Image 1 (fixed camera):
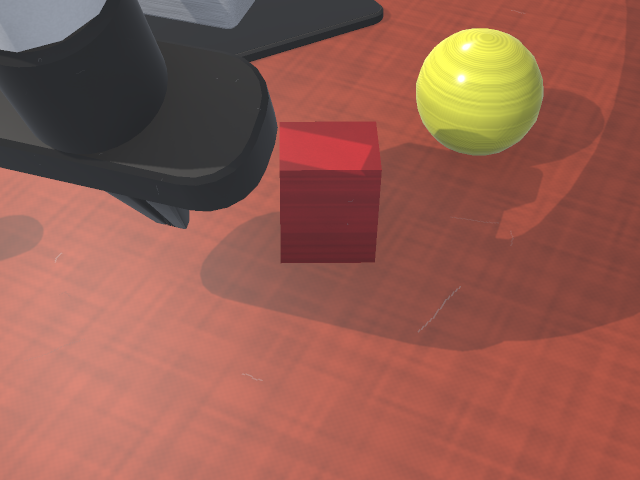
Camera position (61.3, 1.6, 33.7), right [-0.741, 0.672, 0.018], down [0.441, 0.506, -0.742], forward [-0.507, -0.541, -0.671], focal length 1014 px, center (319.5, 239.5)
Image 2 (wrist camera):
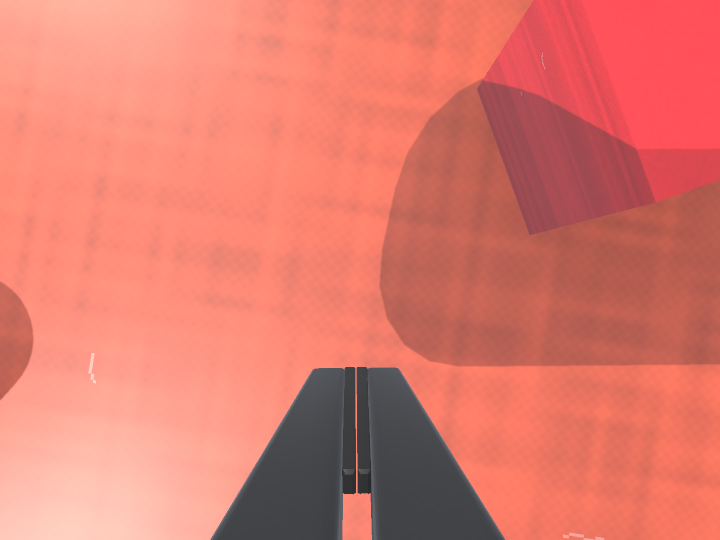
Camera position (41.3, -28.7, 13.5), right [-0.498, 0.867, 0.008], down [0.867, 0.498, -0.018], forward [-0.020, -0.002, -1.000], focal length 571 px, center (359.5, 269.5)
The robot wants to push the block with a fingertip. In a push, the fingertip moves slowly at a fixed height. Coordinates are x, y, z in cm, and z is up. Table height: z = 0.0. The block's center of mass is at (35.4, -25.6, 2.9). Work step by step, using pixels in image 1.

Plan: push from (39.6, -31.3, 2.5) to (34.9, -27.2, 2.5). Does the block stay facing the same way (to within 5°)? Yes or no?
Center of mass: (327, 193)
Path: (186, 179) to (312, 179)
Looking along the push, its line passes 1.6 cm left of the center of mass.
Pushing on the left turns it clockwise.
Answer: No
